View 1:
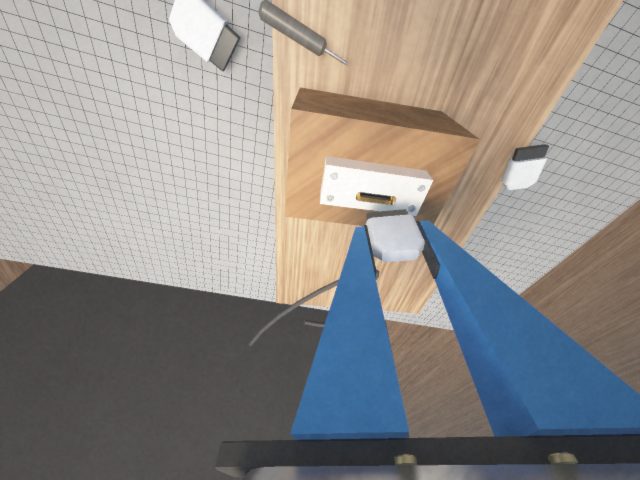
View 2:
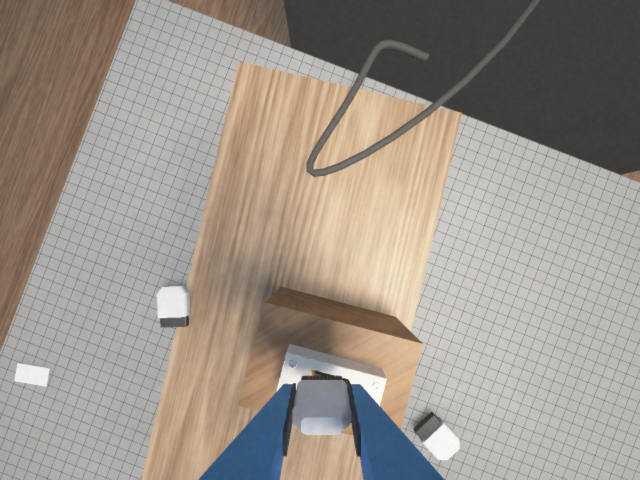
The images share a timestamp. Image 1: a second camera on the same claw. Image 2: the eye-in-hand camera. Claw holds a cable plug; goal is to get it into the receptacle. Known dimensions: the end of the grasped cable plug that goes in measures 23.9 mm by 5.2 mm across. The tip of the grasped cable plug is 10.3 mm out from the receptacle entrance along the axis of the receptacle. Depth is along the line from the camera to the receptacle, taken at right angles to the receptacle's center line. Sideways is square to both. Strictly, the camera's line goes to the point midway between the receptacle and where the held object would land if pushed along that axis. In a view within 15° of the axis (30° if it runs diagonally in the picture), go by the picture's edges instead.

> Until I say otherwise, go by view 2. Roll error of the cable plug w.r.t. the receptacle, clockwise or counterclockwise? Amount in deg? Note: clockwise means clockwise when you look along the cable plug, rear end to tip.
counterclockwise, 14.7 degrees
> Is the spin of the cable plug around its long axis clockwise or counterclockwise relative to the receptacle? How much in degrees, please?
counterclockwise, 14.7 degrees
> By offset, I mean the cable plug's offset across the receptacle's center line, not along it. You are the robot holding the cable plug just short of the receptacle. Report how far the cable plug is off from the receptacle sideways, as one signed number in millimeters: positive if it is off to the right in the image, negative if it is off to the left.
-4.7 mm
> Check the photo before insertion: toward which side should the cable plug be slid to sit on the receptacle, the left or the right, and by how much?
The right, 4.7 mm
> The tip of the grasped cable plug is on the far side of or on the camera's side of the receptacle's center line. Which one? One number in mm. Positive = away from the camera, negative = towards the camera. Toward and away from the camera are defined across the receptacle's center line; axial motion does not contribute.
-5.2
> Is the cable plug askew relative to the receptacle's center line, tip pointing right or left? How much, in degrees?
0.0 degrees
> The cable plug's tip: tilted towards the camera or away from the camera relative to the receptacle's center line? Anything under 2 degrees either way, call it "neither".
neither
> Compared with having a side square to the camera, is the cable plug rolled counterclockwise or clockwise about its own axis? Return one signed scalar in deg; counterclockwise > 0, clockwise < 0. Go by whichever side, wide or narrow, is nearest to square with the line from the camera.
0.3
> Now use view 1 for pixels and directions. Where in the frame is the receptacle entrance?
x=375, y=198
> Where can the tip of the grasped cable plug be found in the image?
x=386, y=214
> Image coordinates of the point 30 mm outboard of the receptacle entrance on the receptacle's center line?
x=384, y=228
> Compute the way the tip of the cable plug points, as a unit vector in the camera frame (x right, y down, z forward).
[0.01, -0.66, 0.75]
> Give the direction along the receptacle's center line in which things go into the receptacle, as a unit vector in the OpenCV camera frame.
[0.01, -0.66, 0.75]
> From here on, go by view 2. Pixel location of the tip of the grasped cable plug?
x=321, y=380
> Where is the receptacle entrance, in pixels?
x=329, y=379
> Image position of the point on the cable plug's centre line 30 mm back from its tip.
x=321, y=416
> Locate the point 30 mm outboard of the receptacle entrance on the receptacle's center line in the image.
x=331, y=412
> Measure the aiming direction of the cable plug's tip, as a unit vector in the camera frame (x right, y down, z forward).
[0.00, 0.00, 1.00]
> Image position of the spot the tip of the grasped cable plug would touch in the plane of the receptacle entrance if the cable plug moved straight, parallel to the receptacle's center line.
x=322, y=370
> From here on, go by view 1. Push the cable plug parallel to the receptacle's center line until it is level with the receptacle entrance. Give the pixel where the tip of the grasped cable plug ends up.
x=383, y=204
